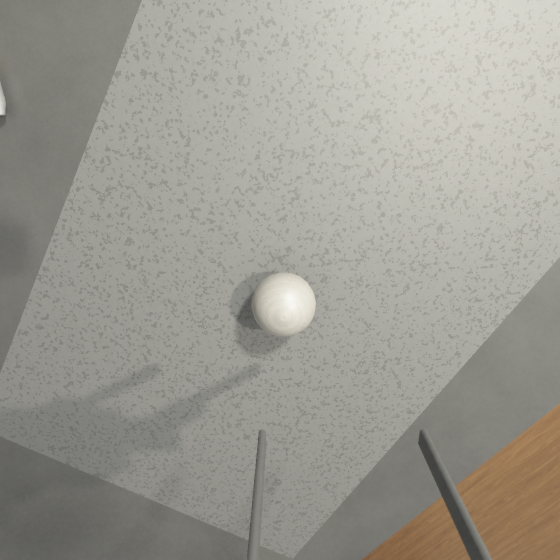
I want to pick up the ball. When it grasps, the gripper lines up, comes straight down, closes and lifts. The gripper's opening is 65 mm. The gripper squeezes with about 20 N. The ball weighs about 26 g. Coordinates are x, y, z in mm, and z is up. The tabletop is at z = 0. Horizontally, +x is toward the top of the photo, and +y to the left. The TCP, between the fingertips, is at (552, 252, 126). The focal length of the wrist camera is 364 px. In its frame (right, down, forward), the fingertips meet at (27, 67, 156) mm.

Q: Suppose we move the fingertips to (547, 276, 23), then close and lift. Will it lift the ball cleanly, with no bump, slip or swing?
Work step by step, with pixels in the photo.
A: Open fingertips: (239, 333) and (332, 333)
Their height above the table: 23 mm
Way in: clear.
The fingers overlap it by 12 mm from their tips.
They meet a corner or a slope.
That's too steep for friction to hold.
Answer: No.
